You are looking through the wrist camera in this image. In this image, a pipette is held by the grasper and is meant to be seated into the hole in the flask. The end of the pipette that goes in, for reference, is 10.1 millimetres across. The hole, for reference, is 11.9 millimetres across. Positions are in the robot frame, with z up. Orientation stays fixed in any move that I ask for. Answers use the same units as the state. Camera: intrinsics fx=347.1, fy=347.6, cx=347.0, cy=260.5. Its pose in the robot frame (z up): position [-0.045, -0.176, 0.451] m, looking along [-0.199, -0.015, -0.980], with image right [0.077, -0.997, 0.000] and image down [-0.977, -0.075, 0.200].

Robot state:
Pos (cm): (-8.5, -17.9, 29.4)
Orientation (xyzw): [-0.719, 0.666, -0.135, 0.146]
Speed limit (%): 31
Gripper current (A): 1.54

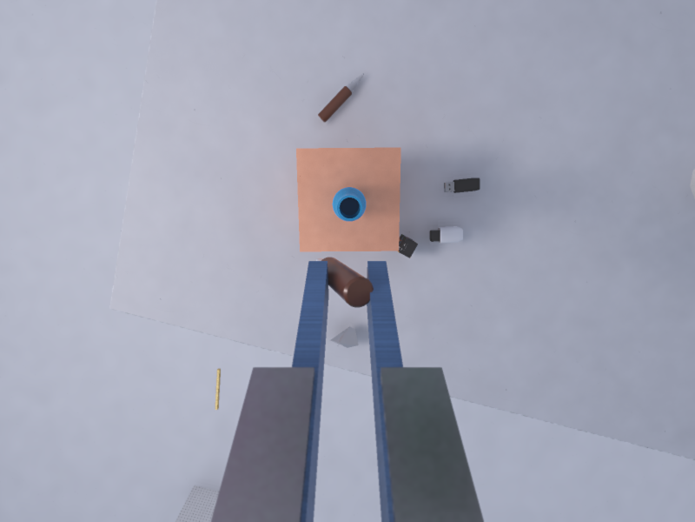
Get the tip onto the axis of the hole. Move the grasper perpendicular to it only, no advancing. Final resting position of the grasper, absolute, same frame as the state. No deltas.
(-5.4, -19.5, 29.4)
